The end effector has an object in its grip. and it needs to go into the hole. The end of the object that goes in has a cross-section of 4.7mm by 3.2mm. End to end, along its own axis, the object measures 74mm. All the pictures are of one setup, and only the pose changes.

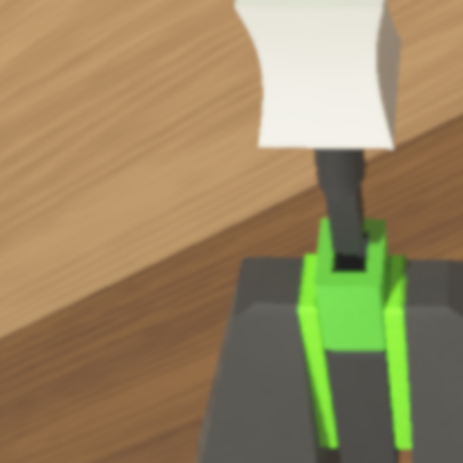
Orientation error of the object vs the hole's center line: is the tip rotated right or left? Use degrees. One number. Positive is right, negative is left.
0

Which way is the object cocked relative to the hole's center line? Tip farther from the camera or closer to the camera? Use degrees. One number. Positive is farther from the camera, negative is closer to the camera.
0

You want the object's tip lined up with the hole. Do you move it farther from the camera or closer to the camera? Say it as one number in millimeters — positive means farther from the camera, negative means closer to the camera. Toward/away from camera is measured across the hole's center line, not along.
0.0
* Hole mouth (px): [350, 251]

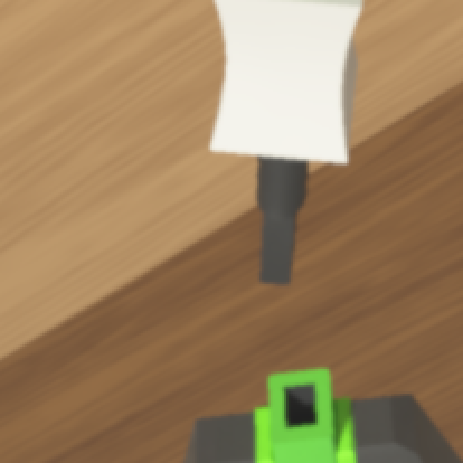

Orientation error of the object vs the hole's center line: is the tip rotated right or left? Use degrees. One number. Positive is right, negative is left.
-9

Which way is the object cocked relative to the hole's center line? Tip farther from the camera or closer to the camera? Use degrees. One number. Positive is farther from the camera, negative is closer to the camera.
-5

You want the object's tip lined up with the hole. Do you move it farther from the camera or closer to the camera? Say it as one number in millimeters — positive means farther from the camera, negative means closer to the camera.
-1.3
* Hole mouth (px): [300, 405]

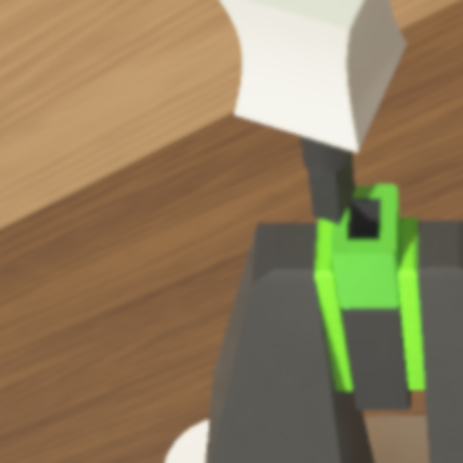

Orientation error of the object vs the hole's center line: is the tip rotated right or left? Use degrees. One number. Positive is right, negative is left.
-2

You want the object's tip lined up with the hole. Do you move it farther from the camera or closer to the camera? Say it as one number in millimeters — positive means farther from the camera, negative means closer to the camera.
0.3
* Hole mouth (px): [364, 218]

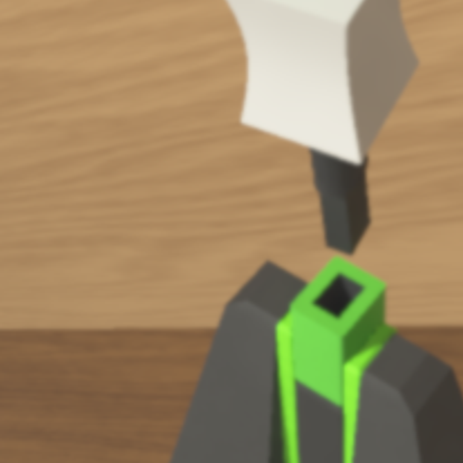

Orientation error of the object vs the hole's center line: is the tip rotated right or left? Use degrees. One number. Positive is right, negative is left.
3

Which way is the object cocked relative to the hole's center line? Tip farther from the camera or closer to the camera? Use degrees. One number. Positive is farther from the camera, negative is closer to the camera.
5

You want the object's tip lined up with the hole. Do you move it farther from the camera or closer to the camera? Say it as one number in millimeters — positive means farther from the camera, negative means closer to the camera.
-0.6
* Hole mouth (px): [338, 295]

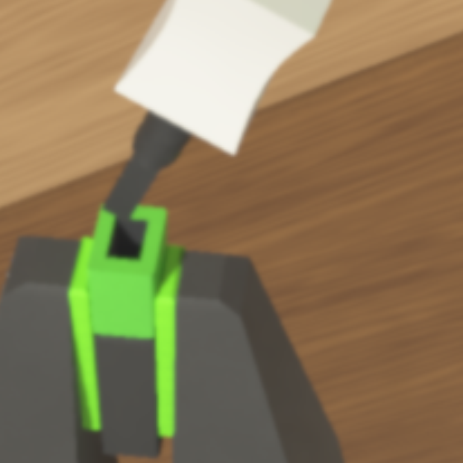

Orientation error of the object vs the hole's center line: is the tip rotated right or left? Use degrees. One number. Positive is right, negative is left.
-19

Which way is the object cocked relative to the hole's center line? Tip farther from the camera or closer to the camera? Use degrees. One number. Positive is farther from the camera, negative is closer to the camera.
5

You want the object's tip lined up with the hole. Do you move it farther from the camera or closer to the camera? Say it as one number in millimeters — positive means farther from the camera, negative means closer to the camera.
-0.1
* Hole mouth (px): [127, 238]

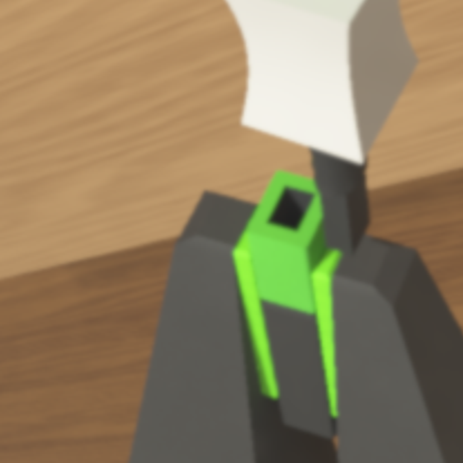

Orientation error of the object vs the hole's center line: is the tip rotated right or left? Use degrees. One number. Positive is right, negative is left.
0

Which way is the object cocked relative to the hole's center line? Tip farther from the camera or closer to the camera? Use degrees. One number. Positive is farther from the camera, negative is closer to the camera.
0

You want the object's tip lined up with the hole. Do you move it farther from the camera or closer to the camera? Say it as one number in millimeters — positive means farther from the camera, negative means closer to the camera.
4.9
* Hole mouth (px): [291, 208]

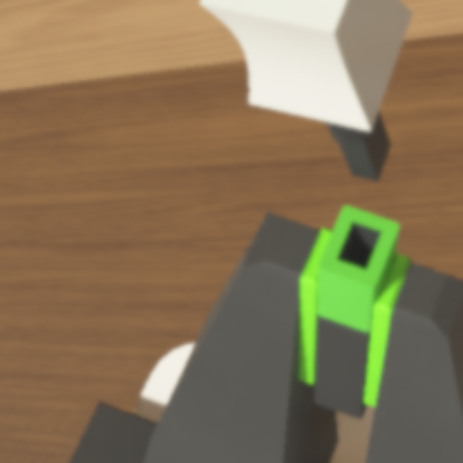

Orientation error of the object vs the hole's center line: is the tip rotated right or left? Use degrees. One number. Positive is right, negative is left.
11

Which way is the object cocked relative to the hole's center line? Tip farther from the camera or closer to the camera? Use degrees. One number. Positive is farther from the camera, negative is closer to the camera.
5

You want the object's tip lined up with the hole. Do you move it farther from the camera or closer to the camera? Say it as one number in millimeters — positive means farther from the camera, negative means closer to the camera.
-3.1
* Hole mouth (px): [359, 245]
